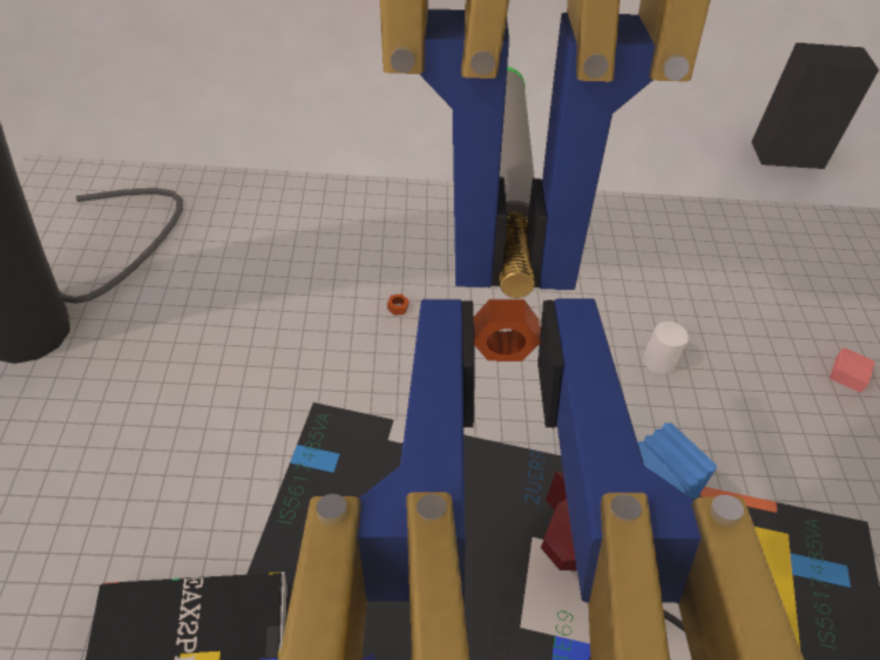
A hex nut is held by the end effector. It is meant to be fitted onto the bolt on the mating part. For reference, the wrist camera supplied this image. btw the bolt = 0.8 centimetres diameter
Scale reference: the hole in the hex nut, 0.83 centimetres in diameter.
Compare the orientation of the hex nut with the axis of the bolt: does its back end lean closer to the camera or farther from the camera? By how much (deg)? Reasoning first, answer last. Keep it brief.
Leading end at [505, 318]
10 mm back along its center line: [506, 353]
If it were straight, that would be at [506, 350]
The difference has a component of 3.1 px farther from the camera
At about 3.39 px/mm, that's 3.1 / 3.39 = 0.9 mm
Its back end leans asin(0.9 / 10) = 5° that way, so its leading end points closer to the camera
Answer: 5° farther
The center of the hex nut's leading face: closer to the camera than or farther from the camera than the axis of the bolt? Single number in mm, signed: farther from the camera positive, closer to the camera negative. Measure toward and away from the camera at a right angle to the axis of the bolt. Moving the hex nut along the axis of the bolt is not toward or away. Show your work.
Leading end at [505, 318], bolt at [517, 286]
Gap along the axis ≈ 11.0 mm
Pushed straight on, it lands at [503, 285]
Its miss has a component of 1.3 px closer to the camera
Scale that way ≈ 3.35 px/mm
Offset = 1.3 / 3.35 = 0.4 mm
Answer: -0.4
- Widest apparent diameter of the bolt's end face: 34 px
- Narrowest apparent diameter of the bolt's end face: 26 px
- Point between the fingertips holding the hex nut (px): [506, 332]
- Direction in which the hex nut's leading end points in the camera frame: [0.03, -0.74, 0.67]
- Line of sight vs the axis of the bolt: 40°
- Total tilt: 5°
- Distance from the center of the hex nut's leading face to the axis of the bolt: 3.1 mm
